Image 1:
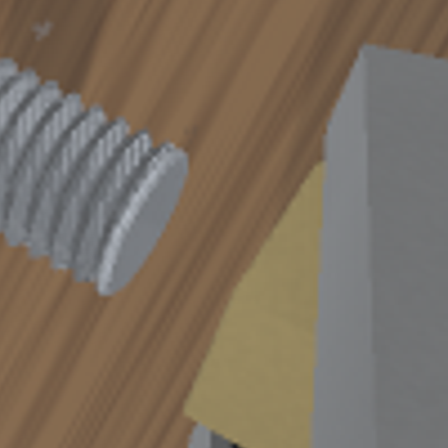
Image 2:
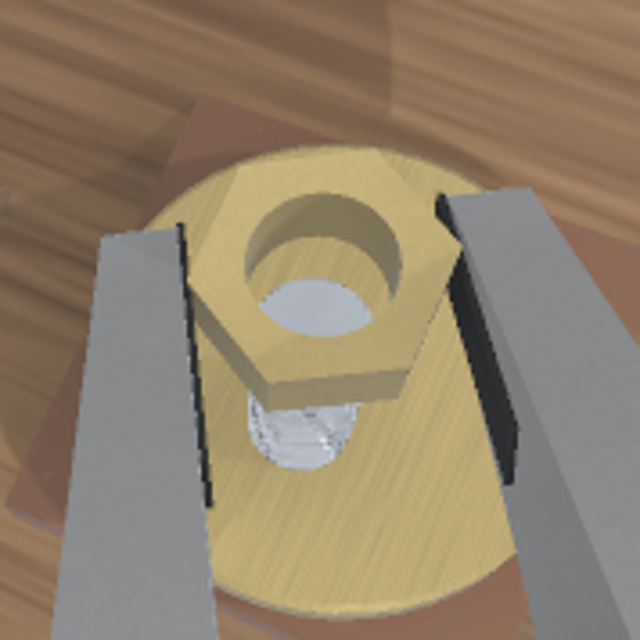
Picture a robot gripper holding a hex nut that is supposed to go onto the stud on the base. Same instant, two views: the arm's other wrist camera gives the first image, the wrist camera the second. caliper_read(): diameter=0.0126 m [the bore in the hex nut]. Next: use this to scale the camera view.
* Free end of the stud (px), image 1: (148, 225)
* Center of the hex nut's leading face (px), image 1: (263, 285)
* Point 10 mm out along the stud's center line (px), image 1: (273, 292)
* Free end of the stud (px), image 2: (312, 334)
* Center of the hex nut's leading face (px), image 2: (316, 302)
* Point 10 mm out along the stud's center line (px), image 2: (317, 300)
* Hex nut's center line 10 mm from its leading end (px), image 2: (322, 264)
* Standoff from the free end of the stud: 9.1 mm
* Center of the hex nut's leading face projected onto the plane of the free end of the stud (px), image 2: (312, 332)
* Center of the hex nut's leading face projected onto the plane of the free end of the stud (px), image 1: (149, 225)
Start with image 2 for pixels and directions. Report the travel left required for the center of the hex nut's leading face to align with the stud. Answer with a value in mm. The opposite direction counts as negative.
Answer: 0.0
